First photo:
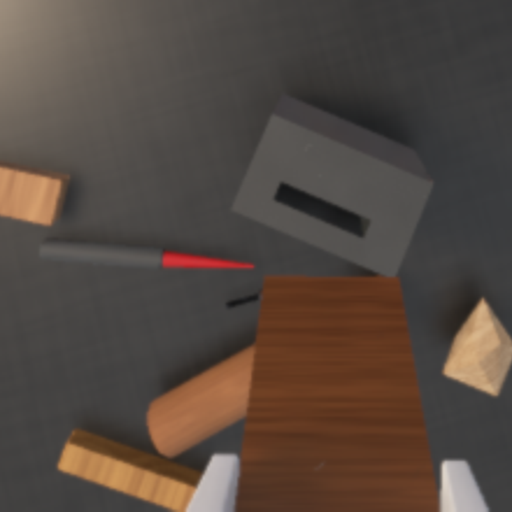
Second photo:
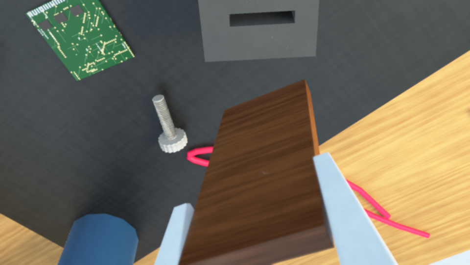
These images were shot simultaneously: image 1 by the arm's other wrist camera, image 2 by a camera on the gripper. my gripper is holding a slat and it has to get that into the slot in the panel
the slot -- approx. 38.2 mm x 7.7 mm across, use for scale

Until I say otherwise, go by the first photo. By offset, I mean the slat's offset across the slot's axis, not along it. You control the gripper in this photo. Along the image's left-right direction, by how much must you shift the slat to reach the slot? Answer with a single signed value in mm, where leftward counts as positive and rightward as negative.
+3 mm
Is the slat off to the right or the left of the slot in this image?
The right
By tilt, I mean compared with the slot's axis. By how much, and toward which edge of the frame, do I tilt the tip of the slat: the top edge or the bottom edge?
12° toward the bottom edge
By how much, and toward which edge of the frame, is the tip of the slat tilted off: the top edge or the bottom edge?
12° toward the top edge
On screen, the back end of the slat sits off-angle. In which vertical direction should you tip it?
Up
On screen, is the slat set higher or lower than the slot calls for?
higher
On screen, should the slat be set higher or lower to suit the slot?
lower
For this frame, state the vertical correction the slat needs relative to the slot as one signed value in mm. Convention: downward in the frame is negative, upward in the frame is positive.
-1 mm
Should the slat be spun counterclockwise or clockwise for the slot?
Clockwise
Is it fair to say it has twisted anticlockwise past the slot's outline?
Yes
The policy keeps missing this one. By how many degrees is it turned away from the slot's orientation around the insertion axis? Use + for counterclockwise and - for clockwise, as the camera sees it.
22°
